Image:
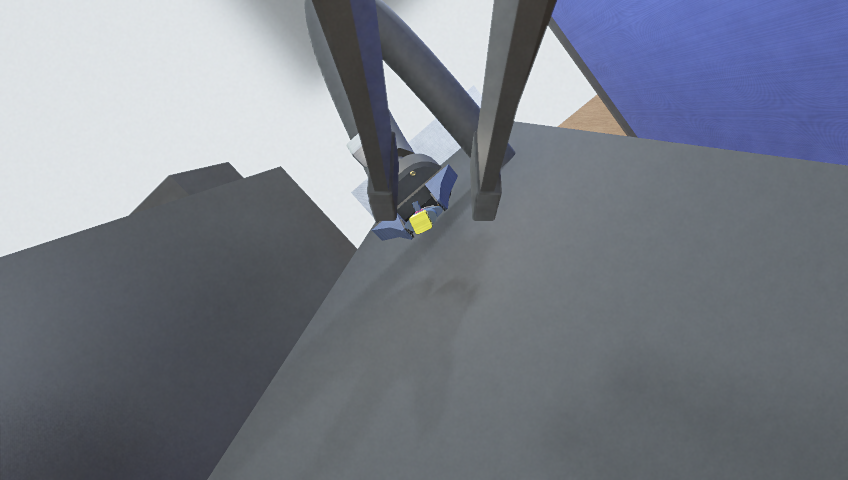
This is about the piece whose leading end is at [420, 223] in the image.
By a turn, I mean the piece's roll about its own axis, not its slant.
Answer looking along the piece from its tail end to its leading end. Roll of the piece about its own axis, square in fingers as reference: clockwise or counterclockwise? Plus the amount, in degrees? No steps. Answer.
15° counterclockwise
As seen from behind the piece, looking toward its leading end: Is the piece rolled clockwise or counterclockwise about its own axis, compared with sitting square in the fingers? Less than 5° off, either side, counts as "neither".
Counterclockwise
